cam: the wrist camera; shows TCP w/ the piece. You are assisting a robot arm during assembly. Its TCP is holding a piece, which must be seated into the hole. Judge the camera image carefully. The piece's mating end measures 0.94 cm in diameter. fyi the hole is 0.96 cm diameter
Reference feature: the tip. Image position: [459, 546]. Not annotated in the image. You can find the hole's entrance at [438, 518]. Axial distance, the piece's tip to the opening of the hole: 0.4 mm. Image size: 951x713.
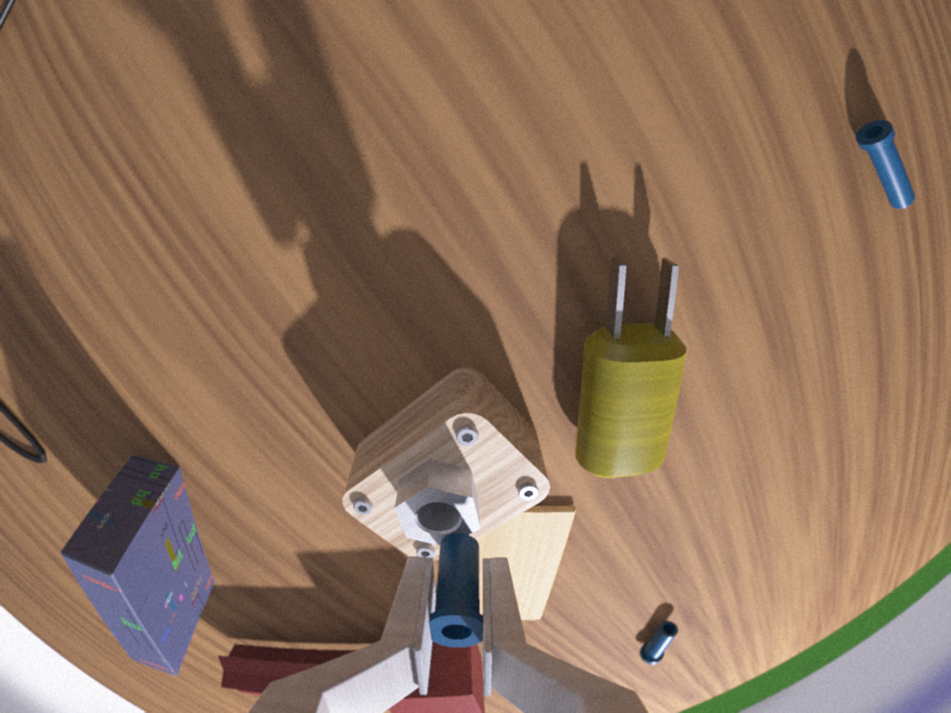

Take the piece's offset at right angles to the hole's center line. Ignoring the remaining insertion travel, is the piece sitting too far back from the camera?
Yes.
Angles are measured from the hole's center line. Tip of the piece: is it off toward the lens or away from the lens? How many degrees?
Away from the lens, 2°
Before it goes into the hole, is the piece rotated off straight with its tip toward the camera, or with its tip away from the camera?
It's rotated with its tip away from the camera.
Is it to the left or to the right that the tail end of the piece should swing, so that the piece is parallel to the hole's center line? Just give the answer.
Right
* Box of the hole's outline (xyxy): [416, 504, 459, 532]
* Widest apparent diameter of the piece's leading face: 40 px
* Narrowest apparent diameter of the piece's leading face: 26 px
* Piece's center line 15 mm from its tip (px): [457, 596]
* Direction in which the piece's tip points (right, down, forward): [0.00, -0.40, 0.91]
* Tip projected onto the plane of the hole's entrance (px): [459, 545]
